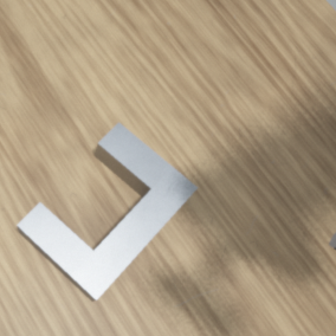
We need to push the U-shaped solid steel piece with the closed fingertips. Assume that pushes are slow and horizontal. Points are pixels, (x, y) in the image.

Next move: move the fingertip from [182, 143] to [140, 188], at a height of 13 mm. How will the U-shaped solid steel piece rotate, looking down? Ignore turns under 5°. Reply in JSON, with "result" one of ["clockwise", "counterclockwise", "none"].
{"result": "none"}
